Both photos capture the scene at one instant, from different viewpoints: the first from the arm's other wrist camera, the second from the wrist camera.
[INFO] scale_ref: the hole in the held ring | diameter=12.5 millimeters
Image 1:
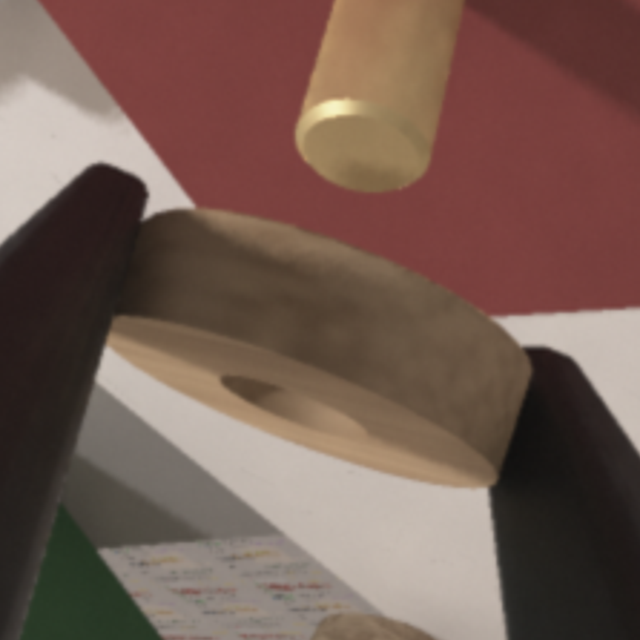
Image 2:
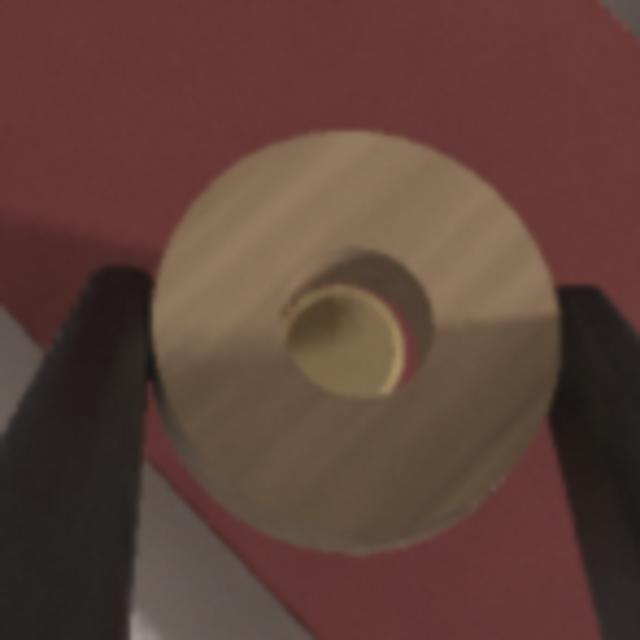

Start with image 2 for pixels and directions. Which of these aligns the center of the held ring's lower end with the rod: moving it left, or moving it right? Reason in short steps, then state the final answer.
Leading end at [344, 354], rod at [340, 351]
Gap along the axis ≈ 15.6 mm
Pushed straight on, it lands at [330, 351]
Its miss has a component of 9.9 px left
Scale that way ≈ 10.72 px/mm
Offset = 9.9 / 10.72 = 0.9 mm
Answer: right
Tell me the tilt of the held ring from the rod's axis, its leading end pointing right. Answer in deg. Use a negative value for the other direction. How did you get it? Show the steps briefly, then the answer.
Leading end at [344, 354]
10 mm back along its center line: [359, 317]
If it were straight, that would be at [354, 356]
The difference has a component of 6.1 px right
At about 12.47 px/mm, that's 6.1 / 12.47 = 0.5 mm
Its back end leans asin(0.5 / 10) = 3° that way, so its leading end points left
Answer: -3
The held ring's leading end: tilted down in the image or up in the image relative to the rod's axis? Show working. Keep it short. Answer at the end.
Leading end at [344, 354]
10 mm back along its center line: [359, 317]
If it were straight, that would be at [354, 356]
The difference has a component of 38.9 px up in the image
At about 12.77 px/mm, that's 38.9 / 12.77 = 3.0 mm
Its back end leans asin(3.0 / 10) = 17° that way, so its leading end points down in the image
Answer: down
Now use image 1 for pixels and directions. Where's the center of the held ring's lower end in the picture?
[332, 305]
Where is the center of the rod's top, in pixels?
[360, 154]
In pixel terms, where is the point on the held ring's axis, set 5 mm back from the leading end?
[310, 362]
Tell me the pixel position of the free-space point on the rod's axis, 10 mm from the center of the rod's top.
[336, 245]
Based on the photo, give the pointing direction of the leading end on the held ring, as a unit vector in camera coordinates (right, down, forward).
[0.35, -0.88, 0.32]
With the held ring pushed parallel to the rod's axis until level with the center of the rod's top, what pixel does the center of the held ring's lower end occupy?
[369, 158]
